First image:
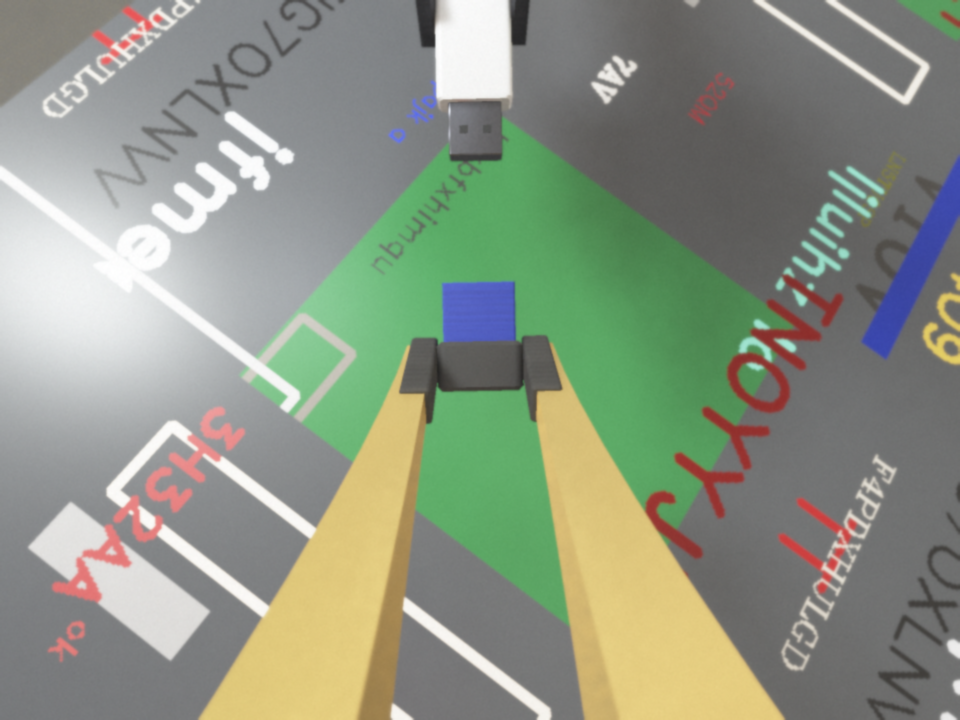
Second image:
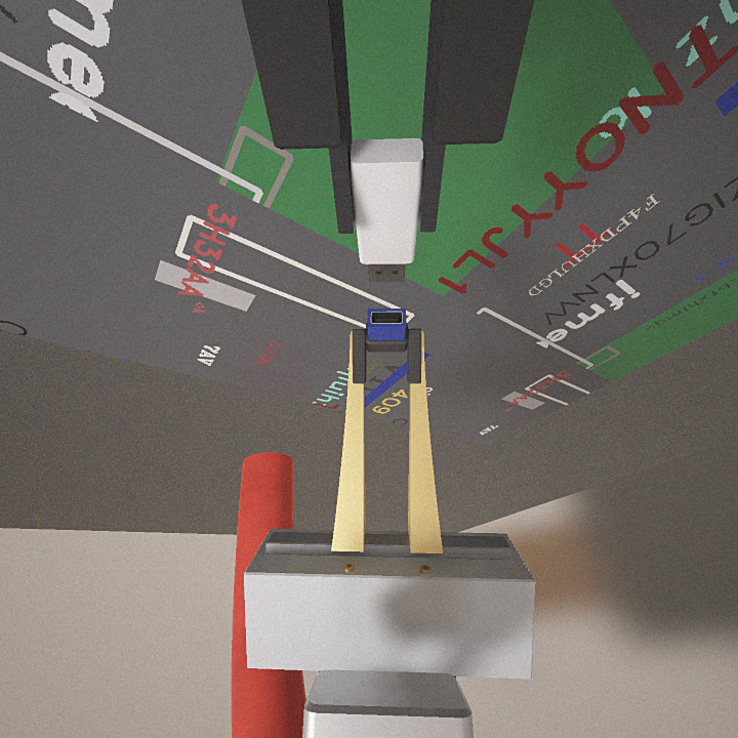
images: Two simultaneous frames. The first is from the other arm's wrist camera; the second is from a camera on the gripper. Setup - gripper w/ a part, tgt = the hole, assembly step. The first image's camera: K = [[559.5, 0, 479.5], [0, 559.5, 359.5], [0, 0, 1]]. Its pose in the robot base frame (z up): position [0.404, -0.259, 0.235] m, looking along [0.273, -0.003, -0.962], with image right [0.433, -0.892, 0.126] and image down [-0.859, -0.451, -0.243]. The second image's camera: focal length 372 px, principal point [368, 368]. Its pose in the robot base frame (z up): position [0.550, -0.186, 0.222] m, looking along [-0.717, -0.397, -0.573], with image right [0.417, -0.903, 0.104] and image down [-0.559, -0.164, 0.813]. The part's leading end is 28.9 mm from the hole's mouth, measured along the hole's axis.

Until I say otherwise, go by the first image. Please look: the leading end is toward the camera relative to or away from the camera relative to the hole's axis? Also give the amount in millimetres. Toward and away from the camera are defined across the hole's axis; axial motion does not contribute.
0 mm
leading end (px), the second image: [386, 277]
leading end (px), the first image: [475, 158]
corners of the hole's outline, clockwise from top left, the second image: [371, 312], [401, 312], [401, 322], [371, 323]
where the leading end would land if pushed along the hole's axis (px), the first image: [478, 284]
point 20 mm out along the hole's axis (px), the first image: [476, 197]

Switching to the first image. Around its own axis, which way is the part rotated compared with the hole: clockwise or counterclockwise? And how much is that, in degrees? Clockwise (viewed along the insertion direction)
0.0 degrees
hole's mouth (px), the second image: [386, 317]
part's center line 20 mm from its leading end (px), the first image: [474, 70]

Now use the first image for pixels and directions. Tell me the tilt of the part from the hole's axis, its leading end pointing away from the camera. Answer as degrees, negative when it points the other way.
0.0
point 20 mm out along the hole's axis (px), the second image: [386, 291]
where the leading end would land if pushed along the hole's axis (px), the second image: [386, 317]
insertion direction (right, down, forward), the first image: [0.02, 1.00, 0.00]
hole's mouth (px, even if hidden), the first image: [478, 284]
